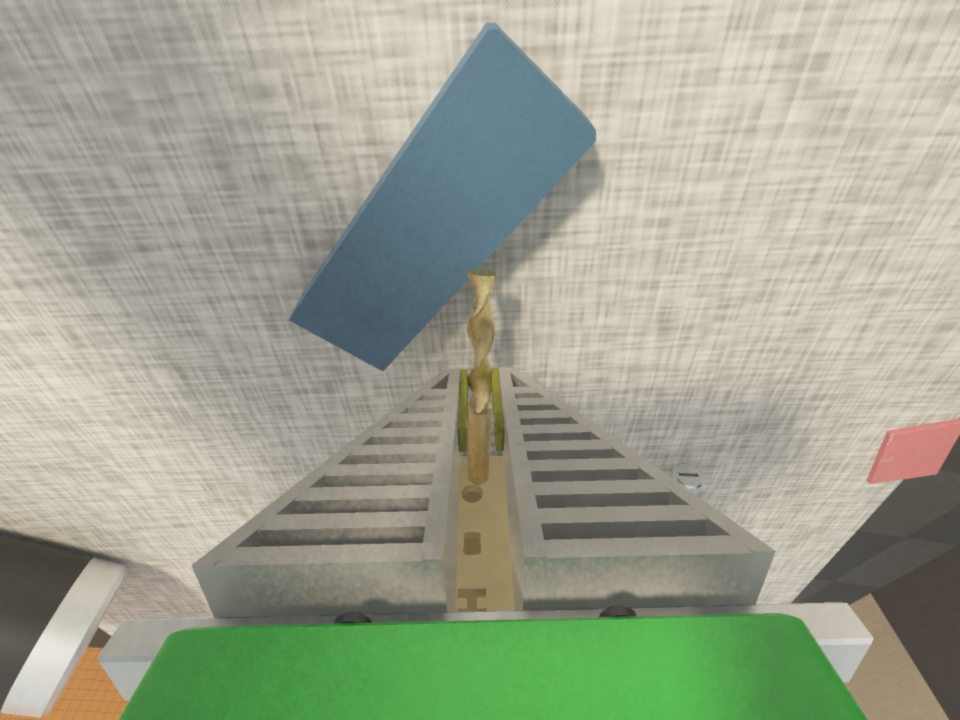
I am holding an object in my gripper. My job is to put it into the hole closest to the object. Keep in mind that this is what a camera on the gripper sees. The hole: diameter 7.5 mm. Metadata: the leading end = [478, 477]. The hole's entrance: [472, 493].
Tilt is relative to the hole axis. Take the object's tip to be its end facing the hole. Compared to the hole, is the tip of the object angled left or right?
Left.
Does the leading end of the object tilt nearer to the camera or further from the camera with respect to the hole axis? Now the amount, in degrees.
0°
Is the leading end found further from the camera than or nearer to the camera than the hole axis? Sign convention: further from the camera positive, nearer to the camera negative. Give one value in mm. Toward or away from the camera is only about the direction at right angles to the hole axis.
1.3
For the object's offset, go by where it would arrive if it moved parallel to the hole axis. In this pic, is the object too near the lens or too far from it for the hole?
Too far
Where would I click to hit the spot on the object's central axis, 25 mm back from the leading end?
[478, 428]
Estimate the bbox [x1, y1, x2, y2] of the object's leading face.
[469, 470, 486, 484]
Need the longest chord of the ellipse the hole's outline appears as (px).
22 px
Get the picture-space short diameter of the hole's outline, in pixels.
18 px
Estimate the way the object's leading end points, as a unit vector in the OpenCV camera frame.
[-0.01, 0.75, 0.66]
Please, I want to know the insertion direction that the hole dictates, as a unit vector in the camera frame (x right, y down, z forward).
[0.02, 0.76, 0.65]
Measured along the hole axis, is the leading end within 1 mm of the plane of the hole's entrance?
No
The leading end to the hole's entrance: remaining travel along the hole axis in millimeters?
7.5 mm
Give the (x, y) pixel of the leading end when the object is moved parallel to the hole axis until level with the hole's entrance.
[478, 489]
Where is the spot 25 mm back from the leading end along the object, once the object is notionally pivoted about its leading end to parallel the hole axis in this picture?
[476, 428]
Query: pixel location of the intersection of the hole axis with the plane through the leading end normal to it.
[471, 480]
